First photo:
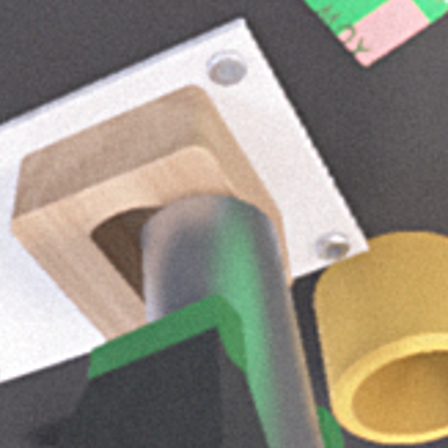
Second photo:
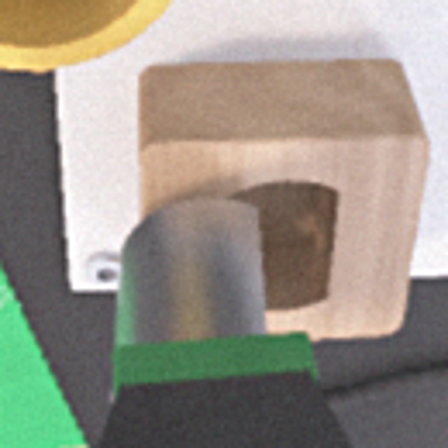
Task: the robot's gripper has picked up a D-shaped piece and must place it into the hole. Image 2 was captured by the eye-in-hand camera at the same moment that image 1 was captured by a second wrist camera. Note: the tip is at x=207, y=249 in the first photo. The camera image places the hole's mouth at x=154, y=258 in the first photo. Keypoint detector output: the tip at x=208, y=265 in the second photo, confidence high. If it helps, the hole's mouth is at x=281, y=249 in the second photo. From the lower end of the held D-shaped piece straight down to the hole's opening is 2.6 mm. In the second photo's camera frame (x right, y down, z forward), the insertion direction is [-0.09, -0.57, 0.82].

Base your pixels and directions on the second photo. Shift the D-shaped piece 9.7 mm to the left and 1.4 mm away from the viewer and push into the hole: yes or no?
No. That move goes the wrong way. Swing the D-shaped piece's tail end 3° to the right, pivoting on its tip. Turn it 4° clockwise, as seen from its tail end. Move the D-shaped piece 9.7 mm to the right and 1.4 mm away from the viewer. Then guide it straight in.
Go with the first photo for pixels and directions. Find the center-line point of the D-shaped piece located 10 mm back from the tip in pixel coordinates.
x=213, y=292
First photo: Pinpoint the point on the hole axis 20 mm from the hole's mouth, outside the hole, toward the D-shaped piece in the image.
x=155, y=349
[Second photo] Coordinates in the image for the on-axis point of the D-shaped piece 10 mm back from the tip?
x=210, y=321
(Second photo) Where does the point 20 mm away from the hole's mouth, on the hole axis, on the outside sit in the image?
x=300, y=362
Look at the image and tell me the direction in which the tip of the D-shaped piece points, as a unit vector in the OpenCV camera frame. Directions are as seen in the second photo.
[-0.04, -0.57, 0.82]
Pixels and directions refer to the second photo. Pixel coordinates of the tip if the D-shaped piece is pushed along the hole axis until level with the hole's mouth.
x=207, y=252
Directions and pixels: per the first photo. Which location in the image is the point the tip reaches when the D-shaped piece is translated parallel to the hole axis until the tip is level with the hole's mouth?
x=206, y=238
